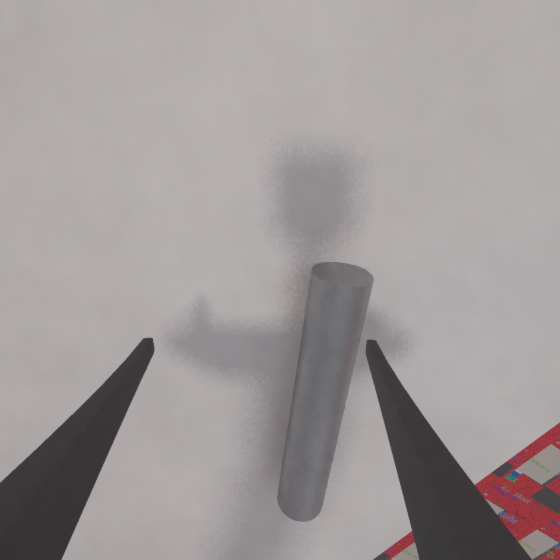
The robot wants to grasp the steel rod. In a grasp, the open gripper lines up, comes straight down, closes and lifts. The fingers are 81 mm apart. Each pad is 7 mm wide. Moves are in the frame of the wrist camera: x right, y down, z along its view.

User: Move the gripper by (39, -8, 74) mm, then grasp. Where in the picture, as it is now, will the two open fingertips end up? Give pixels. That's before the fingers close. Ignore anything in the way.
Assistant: (264, 308) and (406, 309)

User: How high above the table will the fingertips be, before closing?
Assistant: 7 mm

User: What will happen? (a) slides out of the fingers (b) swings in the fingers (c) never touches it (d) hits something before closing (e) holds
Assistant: b

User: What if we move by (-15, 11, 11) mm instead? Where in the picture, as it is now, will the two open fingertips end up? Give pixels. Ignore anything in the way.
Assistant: (127, 366) and (324, 368)

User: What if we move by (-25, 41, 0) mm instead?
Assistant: (88, 451) and (299, 454)

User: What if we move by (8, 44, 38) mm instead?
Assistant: (196, 422) and (365, 424)

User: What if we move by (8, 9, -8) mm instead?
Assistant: (169, 374) and (394, 376)
